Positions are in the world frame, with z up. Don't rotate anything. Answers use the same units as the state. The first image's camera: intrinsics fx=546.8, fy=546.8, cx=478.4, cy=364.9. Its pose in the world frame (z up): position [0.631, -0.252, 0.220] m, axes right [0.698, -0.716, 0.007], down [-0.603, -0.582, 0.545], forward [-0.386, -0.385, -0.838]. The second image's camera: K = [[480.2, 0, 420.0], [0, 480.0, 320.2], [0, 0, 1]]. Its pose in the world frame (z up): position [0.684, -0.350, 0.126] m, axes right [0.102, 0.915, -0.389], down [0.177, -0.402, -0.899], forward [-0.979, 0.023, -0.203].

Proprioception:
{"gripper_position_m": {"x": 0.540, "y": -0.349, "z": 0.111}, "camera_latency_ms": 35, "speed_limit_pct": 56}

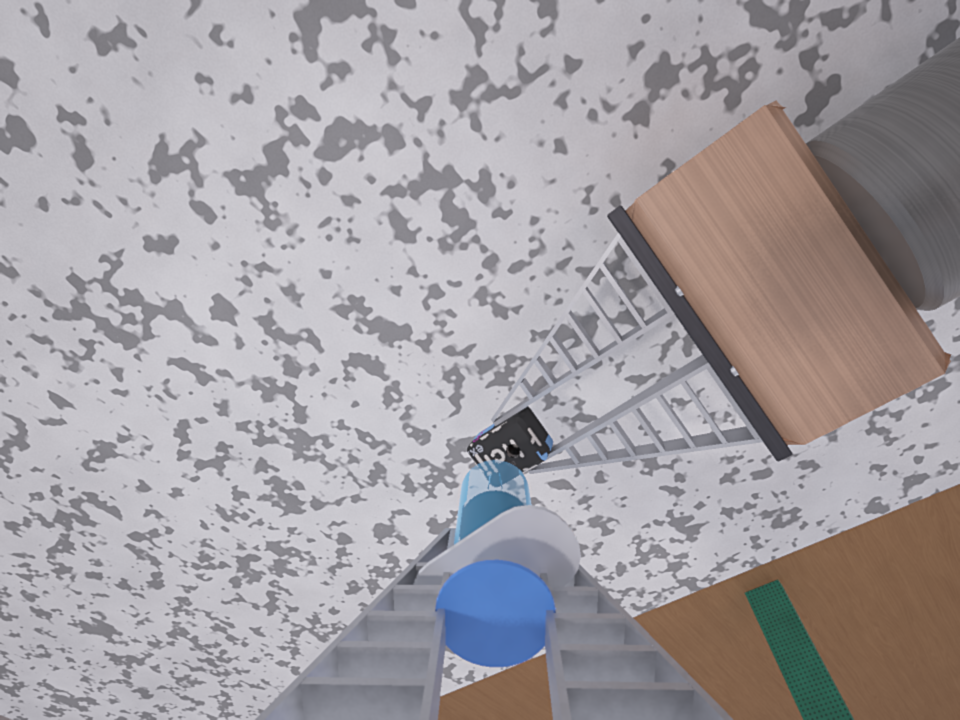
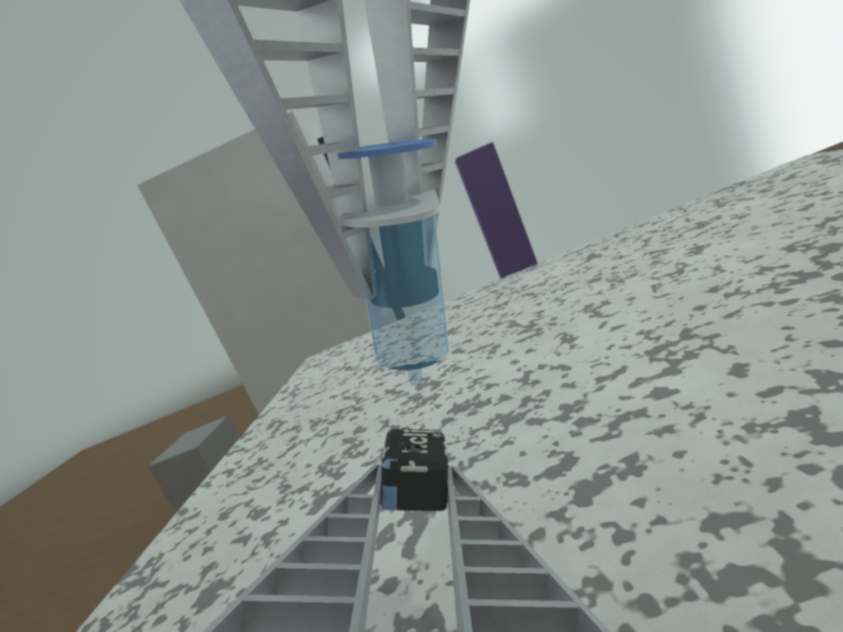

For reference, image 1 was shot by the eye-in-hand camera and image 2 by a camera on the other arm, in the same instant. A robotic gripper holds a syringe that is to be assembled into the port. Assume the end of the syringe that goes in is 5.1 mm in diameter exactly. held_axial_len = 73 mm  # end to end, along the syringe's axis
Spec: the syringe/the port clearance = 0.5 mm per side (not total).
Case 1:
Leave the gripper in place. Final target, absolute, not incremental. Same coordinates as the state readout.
{"x": 0.540, "y": -0.349, "z": 0.111}
